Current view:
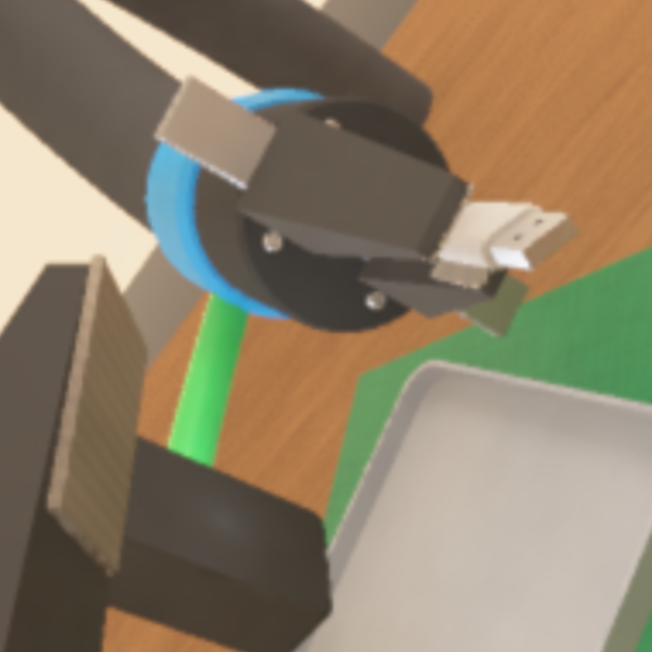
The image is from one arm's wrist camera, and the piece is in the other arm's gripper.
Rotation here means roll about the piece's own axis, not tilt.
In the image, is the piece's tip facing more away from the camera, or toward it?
Toward
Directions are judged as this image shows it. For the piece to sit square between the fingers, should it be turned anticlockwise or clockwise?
Anticlockwise
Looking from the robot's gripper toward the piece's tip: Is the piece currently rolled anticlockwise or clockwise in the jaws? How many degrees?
Anticlockwise, 28°
